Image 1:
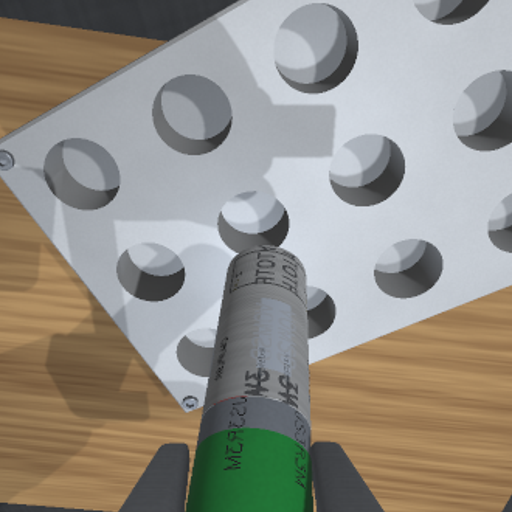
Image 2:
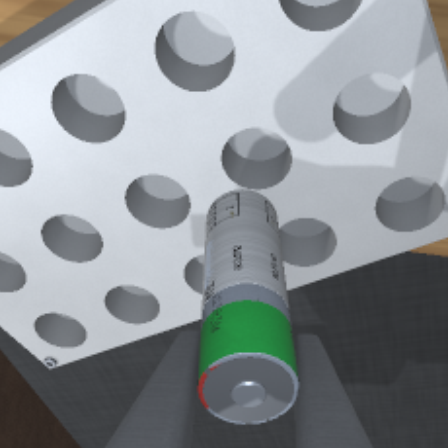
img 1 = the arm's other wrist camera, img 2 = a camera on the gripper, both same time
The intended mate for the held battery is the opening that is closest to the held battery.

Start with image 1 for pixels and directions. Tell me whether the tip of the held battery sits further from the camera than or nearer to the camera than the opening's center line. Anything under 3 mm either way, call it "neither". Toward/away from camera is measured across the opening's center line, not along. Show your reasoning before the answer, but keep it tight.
Image 1: tip at (266, 276), opening at (253, 224)
Image 2: tip at (241, 221), opening at (256, 159)
Let g be the gap along the axis, d the offset away from image 1's camera, and s the offset to the right in image 1
s ≈ 3.0 mm
In image 1 it looks 13.8 mm out along the axis: 0.42 g + 0.91 d - 0.02 s = 13.8
In image 2 it looks 17.7 mm out along the axis: 0.54 g - 0.84 d + 0.1 s = 17.7
Solving: g = 32.5 mm, d = 0.2 mm
So: neither

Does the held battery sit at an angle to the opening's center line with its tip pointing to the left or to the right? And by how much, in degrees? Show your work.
Tip at (266, 276)
50 mm back along its center line: (253, 449)
If it were straight, that would be at (276, 423)
The difference has a component of 24.4 px to the left
At about 5.58 px/mm, that's 24.4 / 5.58 = 4.4 mm
Its tail end leans asin(4.4 / 50) = 5° that way, so its tip points to the right
So: 5° right

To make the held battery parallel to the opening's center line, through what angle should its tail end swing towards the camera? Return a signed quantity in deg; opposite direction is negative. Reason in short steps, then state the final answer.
Tip at (266, 276)
50 mm back along its center line: (253, 449)
If it were straight, that would be at (276, 423)
The difference has a component of 28.4 px further from the camera
At about 3.96 px/mm, that's 28.4 / 3.96 = 7.2 mm
Its tail end leans asin(7.2 / 50) = 8° that way, so its tip points nearer to the camera
So: 8

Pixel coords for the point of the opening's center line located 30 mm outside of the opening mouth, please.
(254, 271)

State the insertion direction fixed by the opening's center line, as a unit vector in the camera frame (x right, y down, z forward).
[0.00, -0.46, 0.89]

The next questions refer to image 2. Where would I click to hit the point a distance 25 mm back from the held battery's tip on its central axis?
(243, 269)

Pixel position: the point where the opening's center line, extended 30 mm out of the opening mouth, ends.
(252, 216)

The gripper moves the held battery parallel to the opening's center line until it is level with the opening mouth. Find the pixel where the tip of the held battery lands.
(247, 159)

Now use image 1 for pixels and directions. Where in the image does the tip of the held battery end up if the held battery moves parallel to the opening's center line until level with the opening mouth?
(262, 225)
